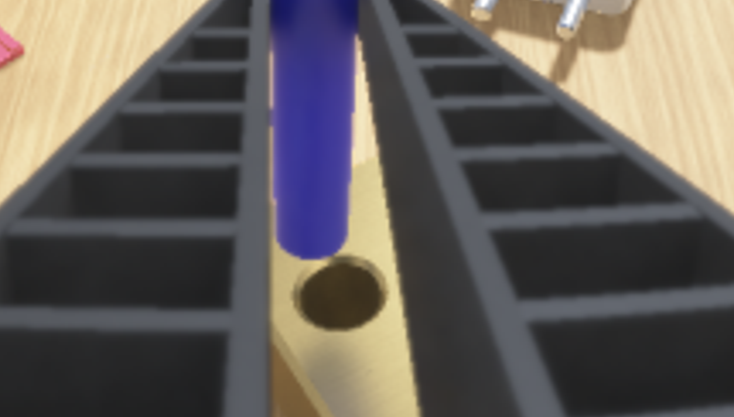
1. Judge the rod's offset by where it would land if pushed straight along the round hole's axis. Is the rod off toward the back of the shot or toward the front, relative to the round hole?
Toward the front
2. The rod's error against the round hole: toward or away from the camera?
Toward
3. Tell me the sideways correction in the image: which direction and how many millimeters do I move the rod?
Right, 3.2 mm
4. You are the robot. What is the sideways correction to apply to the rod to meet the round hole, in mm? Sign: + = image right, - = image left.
+3.2 mm
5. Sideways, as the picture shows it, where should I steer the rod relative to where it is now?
Further right
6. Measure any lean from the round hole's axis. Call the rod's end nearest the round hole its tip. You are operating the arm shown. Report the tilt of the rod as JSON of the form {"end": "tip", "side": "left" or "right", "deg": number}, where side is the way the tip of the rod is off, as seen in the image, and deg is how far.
{"end": "tip", "side": "left", "deg": 5}
